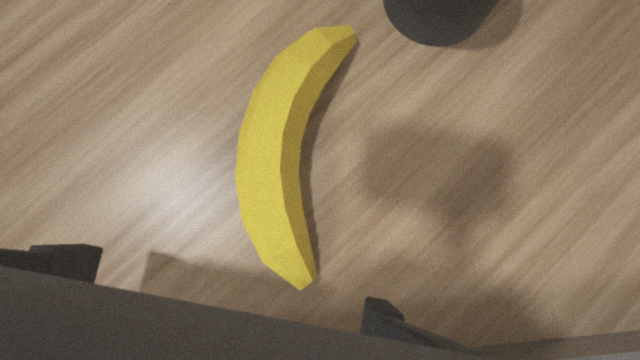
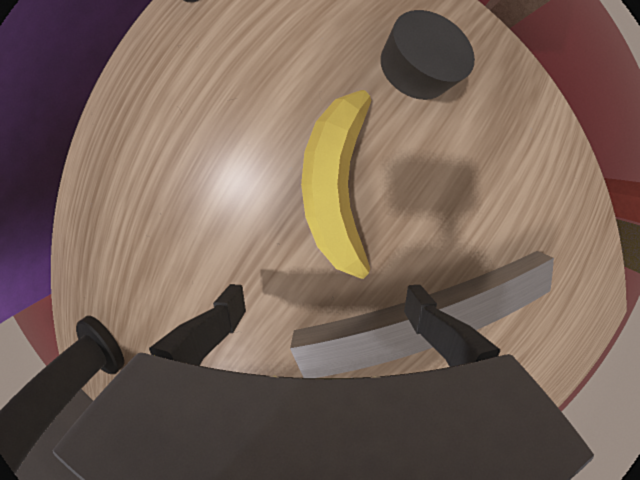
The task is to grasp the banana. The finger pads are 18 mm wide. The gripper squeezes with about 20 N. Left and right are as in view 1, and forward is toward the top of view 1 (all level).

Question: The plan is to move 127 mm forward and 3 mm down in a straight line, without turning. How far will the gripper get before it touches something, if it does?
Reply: All the way
